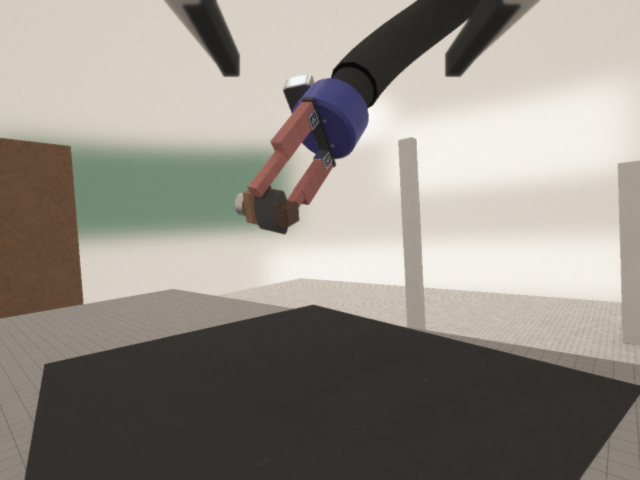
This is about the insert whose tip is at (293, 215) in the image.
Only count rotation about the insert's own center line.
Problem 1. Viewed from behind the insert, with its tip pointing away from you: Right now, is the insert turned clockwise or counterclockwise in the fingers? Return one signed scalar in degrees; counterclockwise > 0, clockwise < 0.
28
